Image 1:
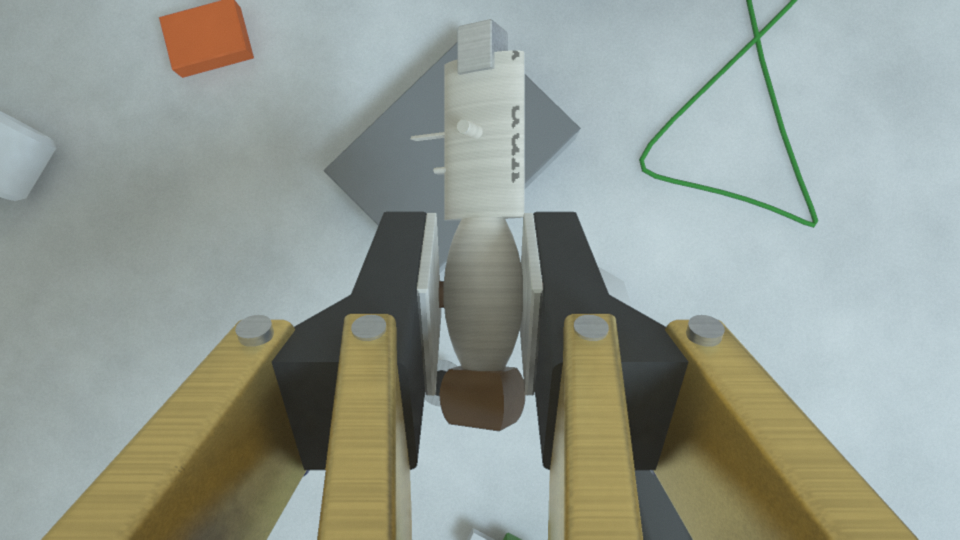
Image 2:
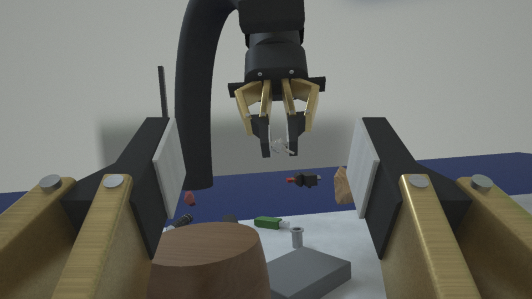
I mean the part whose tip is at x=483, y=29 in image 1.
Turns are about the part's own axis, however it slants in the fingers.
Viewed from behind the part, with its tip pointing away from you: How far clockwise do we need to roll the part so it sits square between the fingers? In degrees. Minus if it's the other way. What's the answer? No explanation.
28.1

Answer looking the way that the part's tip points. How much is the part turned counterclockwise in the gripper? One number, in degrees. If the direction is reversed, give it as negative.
28.1
